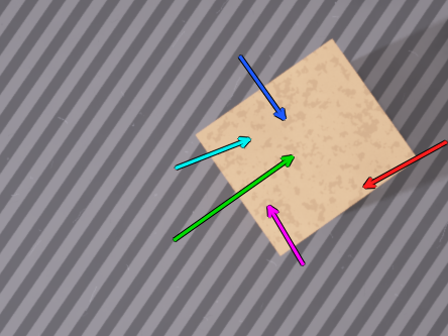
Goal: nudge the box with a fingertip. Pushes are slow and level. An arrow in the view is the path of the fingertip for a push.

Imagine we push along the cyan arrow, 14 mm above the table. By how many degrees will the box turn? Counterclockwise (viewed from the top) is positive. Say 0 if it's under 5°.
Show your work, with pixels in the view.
The push goes from (176, 167) to (248, 139).
In the view, it goes mostly right.
The center of mass is at (306, 150).
The push's line passes above the center of mass.
Pushing right, above the center of mass, turns it clockwise.
Answer: -21
